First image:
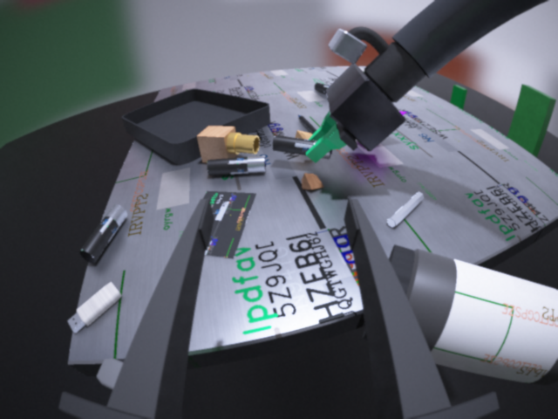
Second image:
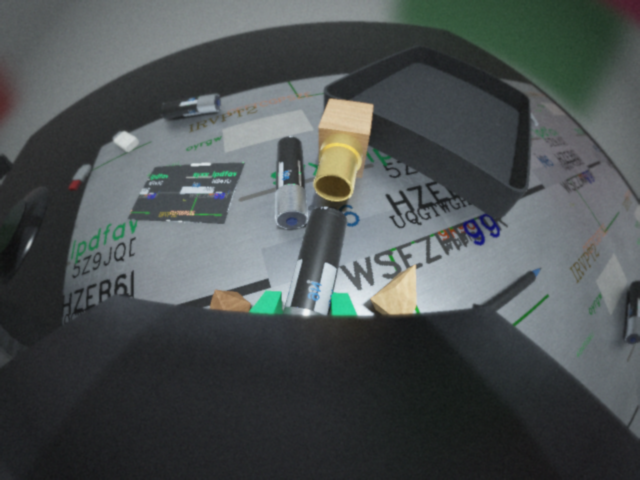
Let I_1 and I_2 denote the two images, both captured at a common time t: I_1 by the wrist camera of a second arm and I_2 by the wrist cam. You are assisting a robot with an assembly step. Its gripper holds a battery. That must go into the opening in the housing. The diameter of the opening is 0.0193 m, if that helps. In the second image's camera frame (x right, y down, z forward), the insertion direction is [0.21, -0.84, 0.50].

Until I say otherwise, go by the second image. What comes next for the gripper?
Swing the battery's back end 3 degrees closer to the camera, pivoting on its leading end. Shift the battery 1.4 mm left and 3.8 mm farther from the camera. Then slide it straight in.
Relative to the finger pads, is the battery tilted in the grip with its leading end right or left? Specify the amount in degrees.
right, 11 degrees
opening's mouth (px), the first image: [256, 144]
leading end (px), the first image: [274, 143]
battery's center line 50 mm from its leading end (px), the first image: [317, 149]
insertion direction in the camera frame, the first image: [-0.96, -0.15, 0.25]
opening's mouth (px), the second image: [332, 188]
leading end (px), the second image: [328, 217]
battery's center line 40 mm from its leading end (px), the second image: [309, 299]
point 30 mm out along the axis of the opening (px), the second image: [321, 235]
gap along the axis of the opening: 21.9 mm
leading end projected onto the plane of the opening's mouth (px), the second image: [336, 184]
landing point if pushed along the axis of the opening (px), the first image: [256, 141]
